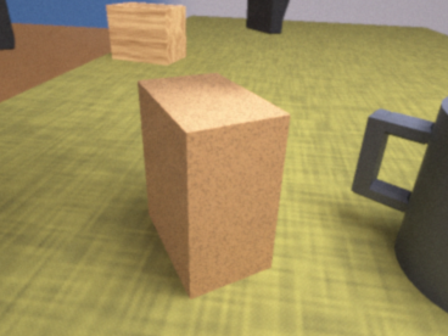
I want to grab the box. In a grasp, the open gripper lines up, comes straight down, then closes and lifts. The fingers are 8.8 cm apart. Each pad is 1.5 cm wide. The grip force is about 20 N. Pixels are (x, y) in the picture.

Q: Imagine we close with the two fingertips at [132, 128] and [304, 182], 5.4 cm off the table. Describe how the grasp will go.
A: It's held firmly, and lifts cleanly.
